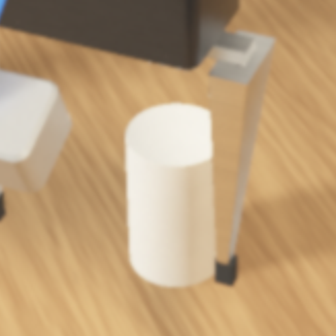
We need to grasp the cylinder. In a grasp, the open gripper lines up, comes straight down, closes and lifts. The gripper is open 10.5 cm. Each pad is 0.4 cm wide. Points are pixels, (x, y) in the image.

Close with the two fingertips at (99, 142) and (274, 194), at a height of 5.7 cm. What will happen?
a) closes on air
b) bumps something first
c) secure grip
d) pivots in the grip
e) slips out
c
